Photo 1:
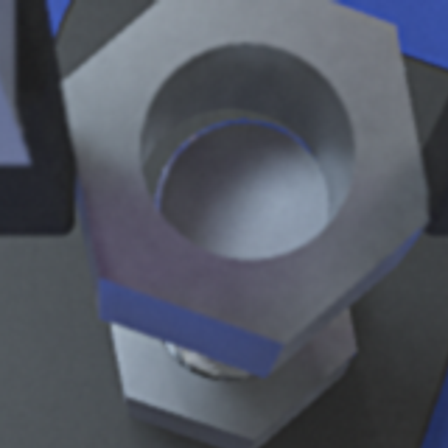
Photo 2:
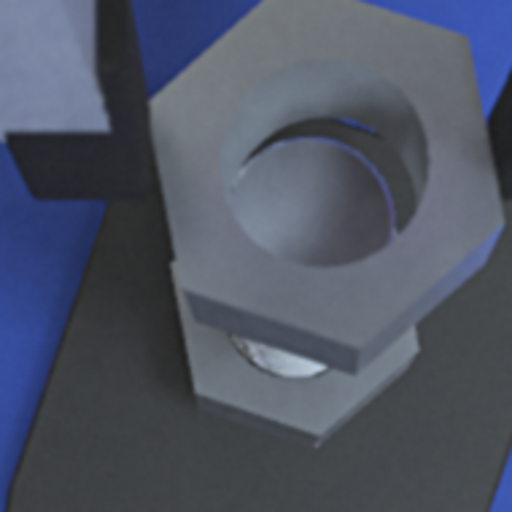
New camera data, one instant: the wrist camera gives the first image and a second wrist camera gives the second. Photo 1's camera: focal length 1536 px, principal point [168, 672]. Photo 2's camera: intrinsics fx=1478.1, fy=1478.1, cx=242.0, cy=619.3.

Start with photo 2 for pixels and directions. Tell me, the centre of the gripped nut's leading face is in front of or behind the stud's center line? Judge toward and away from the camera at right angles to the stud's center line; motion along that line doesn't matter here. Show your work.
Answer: Photo 2: lower end at [323, 210], stud at [309, 221]
Photo 1: lower end at [231, 206], stud at [244, 207]
Let g be the gap along the axis, d the offset away from photo 2's camera, and s the offset to the right in photo 2
s ≈ 1.0 mm
In photo 2 it looks 1.1 mm out along the axis: 0.26 g + 0.96 d - 0.01 s = 1.1
In photo 1 it looks 0.0 mm out along the axis: 0.29 g - 0.96 d + 0.02 s = 0.0
Solving: g = 2.0 mm, d = 0.6 mm
=> Behind

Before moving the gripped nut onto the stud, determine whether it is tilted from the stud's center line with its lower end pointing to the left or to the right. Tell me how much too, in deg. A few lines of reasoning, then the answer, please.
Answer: Lower end at [323, 210]
10 mm back along its center line: [324, 176]
If it were straight, that would be at [330, 176]
The difference has a component of 5.7 px to the left
At about 12.41 px/mm, that's 5.7 / 12.41 = 0.5 mm
Its rear end leans asin(0.5 / 10) = 3° that way, so its lower end points to the right
=> Right, 3 degrees
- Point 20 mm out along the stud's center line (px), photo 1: [258, 124]
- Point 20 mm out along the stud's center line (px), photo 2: [321, 150]
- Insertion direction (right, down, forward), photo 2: [0.00, 0.00, 1.00]
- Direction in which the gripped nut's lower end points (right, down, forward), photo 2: [0.05, 0.00, 1.00]
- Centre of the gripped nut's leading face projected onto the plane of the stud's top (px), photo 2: [322, 216]
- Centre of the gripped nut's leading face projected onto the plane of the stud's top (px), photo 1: [231, 212]
